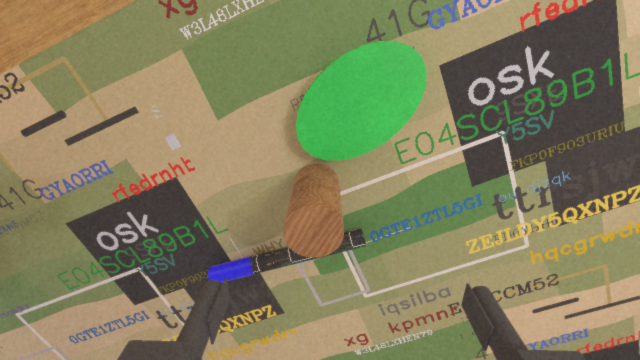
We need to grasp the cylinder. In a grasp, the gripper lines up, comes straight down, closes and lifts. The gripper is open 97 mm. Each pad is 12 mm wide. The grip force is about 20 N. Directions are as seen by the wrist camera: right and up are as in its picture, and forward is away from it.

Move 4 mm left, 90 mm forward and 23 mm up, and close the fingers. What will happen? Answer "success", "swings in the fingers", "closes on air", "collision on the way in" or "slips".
success

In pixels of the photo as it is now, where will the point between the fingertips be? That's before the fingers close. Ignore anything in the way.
[330, 213]

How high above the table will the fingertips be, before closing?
46 mm

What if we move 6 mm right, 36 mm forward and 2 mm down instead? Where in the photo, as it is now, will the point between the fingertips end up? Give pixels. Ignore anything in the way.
[351, 271]

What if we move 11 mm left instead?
[318, 291]
